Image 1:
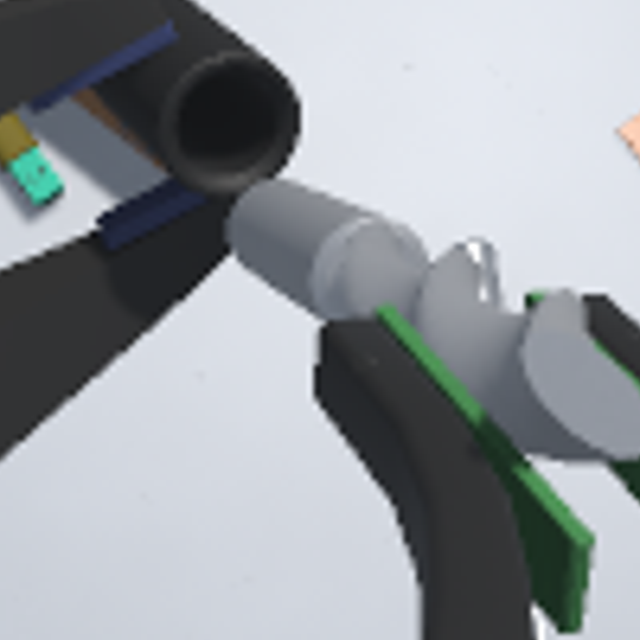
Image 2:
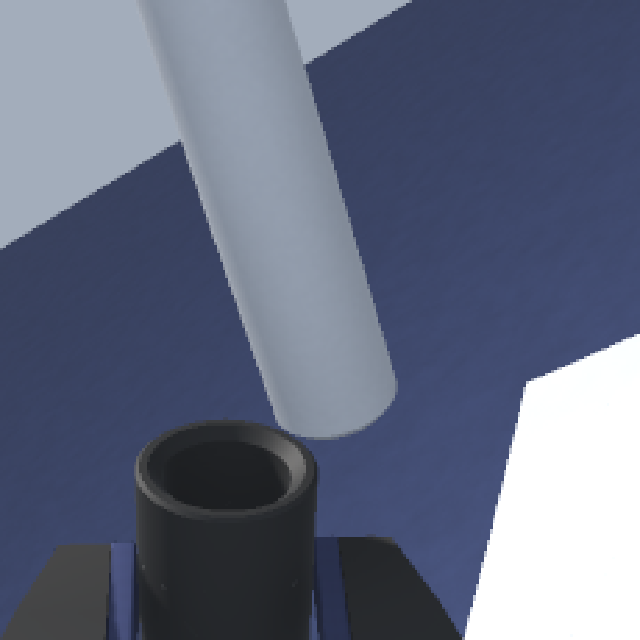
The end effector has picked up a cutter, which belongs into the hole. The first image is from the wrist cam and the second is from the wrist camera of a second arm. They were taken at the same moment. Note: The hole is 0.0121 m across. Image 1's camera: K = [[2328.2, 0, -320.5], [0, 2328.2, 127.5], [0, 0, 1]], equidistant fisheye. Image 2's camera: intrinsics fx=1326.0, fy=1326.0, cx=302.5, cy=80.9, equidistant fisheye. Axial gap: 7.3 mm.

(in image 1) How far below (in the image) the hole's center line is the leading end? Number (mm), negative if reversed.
9.4

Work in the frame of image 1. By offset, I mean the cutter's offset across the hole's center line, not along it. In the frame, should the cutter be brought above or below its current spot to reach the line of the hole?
Above

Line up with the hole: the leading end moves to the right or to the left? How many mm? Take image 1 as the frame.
left, 3.4 mm

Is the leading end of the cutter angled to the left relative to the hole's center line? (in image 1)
no

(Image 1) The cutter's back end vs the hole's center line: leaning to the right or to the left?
left

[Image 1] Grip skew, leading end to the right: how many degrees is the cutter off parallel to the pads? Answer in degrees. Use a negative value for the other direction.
8

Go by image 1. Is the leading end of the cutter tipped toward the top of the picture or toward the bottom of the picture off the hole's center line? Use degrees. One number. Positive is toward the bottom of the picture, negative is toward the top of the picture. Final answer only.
14

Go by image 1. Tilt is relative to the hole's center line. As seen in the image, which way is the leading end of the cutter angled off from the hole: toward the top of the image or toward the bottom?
bottom
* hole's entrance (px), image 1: (231, 127)
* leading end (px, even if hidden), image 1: (275, 228)
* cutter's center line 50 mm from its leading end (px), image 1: (370, 278)
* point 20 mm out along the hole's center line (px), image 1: (293, 184)
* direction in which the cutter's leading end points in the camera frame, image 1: [0.08, -0.04, 1.00]
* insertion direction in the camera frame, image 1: [-0.10, -0.29, 0.95]
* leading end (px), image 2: (339, 408)
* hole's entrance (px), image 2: (226, 465)
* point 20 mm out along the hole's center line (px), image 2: (229, 270)
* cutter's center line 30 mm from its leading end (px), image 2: (242, 103)
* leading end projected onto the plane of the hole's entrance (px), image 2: (335, 476)
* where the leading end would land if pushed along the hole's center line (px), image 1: (253, 207)
